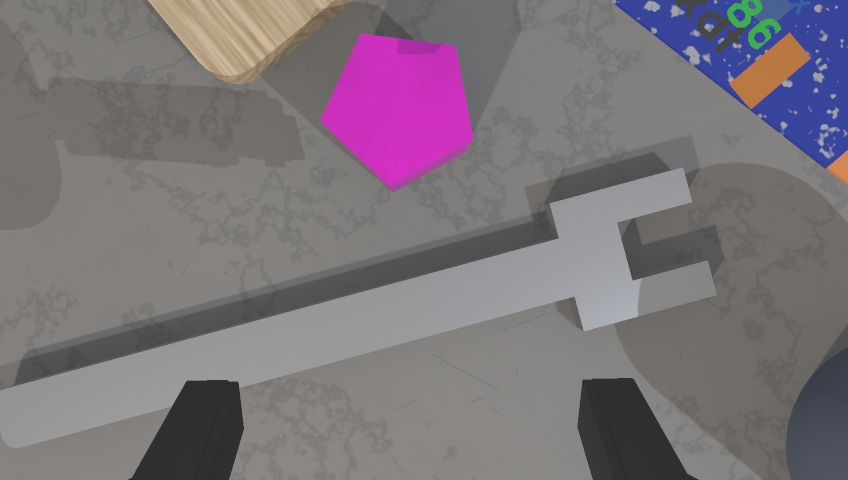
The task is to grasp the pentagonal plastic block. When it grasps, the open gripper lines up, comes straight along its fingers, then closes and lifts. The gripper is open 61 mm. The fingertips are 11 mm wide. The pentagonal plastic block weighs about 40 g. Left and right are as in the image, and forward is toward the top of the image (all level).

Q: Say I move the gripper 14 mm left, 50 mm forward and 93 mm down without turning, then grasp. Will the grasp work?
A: No

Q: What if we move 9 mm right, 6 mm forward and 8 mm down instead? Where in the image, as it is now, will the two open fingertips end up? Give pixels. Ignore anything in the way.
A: (297, 364) and (616, 363)

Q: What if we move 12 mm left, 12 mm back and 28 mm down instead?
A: (213, 429) and (495, 428)

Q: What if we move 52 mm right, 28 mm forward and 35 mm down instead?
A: (506, 244) and (776, 243)

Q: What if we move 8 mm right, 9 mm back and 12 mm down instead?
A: (297, 435) and (607, 433)

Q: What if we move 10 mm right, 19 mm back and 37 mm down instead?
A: (322, 452) and (590, 450)

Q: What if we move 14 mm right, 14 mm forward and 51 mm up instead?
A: (270, 376) and (793, 373)

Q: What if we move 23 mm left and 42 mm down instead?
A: (182, 365) and (444, 364)

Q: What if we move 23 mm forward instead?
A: (241, 278) and (579, 277)
